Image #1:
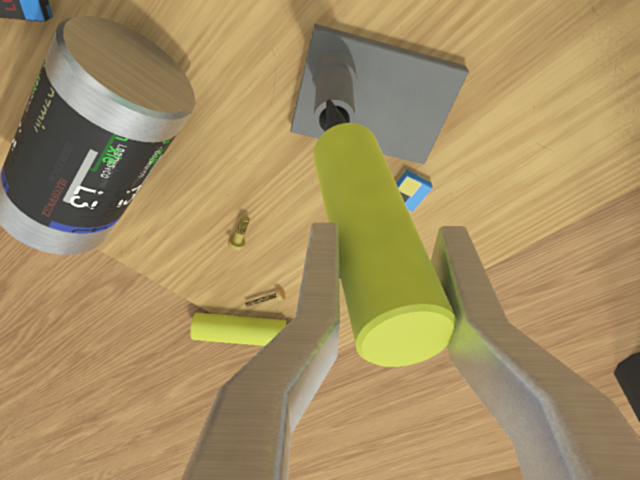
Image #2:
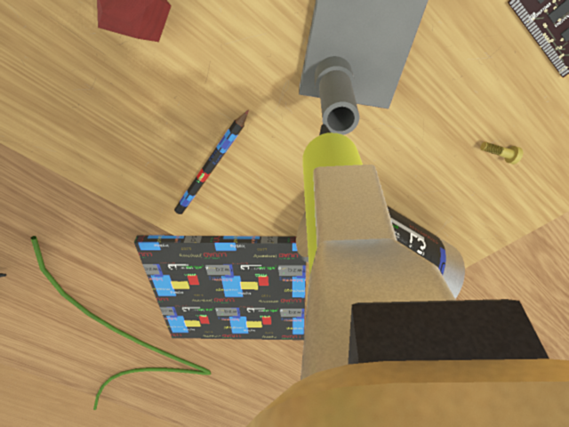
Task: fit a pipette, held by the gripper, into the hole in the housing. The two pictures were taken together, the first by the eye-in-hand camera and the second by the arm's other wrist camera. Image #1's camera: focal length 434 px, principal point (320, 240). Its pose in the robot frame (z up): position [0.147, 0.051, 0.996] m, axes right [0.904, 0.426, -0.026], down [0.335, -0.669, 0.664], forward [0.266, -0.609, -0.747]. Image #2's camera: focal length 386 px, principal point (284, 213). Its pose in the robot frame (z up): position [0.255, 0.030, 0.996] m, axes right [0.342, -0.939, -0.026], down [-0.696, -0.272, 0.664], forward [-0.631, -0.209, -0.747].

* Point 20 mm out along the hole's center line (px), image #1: (334, 145)
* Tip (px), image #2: (323, 126)
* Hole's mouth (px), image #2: (340, 119)
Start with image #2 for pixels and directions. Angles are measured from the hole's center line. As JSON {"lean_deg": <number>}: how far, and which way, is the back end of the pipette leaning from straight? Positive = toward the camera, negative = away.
{"lean_deg": 9}
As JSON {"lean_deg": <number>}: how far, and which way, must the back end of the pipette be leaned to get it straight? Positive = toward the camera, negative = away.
{"lean_deg": -9}
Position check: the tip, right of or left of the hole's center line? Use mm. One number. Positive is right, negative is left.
-8.2
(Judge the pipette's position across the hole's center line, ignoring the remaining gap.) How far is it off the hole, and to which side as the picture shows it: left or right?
8.2 mm to the left
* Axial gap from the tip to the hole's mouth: 1.5 mm
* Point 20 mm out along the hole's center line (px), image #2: (344, 142)
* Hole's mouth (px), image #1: (334, 120)
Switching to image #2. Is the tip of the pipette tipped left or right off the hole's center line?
Left
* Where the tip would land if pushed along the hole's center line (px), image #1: (329, 100)
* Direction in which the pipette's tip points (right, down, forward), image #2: [0.01, -0.54, 0.84]
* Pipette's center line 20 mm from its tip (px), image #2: (326, 142)
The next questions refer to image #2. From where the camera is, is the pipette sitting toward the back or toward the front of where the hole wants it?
back
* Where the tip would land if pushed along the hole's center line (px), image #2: (323, 124)
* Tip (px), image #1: (329, 102)
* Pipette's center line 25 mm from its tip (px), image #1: (339, 135)
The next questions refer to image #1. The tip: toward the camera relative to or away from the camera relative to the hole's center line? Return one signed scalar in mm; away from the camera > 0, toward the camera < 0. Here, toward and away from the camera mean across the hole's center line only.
-8.1
